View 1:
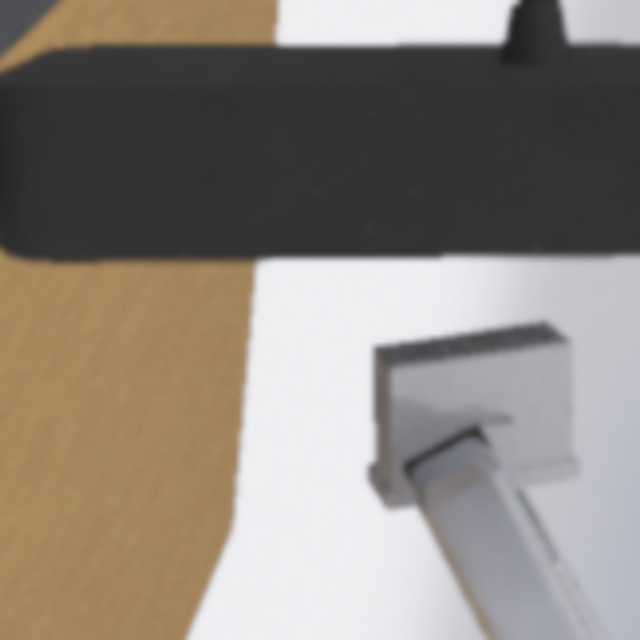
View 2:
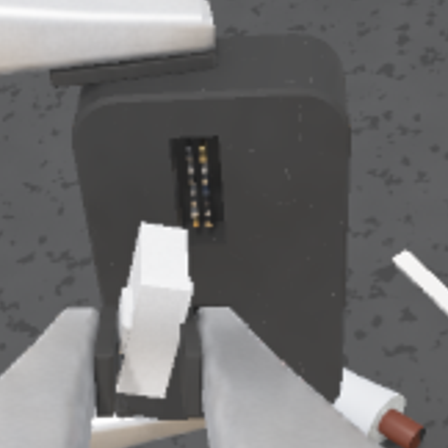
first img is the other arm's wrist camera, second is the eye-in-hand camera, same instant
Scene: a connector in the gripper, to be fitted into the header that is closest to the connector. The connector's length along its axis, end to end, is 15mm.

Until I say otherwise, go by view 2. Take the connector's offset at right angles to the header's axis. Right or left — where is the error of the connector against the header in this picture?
Left

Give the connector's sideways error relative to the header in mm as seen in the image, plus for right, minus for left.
-6.0 mm

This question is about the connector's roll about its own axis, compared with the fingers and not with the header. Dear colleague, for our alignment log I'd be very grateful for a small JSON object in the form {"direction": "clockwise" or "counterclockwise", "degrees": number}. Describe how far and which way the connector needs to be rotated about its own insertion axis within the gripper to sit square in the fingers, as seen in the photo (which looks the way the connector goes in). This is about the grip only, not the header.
{"direction": "counterclockwise", "degrees": 11}

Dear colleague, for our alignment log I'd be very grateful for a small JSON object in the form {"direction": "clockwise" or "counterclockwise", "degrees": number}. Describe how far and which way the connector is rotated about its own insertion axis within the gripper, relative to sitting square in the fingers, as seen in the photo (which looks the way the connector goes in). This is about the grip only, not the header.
{"direction": "clockwise", "degrees": 11}

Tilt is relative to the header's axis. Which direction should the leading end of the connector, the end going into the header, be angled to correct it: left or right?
right

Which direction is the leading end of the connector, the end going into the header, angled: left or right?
left

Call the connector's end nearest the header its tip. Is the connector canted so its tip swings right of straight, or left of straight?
Left

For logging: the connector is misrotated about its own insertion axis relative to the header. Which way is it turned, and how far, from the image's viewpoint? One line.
clockwise 16 degrees

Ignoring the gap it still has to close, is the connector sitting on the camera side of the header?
No

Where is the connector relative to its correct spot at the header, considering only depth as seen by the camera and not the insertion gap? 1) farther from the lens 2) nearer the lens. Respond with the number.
1

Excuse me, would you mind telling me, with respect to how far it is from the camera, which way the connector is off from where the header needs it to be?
Too far from the camera
